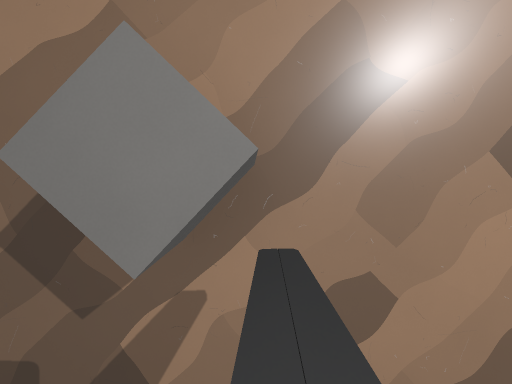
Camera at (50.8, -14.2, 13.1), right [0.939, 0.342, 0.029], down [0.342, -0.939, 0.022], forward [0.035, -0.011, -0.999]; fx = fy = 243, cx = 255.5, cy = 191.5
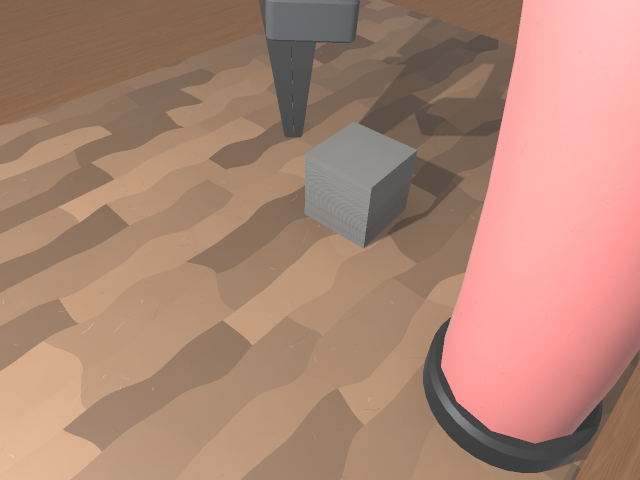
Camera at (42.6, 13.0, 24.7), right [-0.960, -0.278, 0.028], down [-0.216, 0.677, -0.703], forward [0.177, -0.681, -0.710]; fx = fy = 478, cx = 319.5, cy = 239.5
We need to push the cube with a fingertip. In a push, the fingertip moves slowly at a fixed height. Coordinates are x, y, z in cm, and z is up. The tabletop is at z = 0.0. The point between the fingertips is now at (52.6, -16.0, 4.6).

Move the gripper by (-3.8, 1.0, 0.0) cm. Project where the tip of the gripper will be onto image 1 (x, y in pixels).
(184, 188)

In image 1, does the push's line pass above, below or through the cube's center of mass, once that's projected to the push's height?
Through it

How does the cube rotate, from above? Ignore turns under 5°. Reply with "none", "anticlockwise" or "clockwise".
none
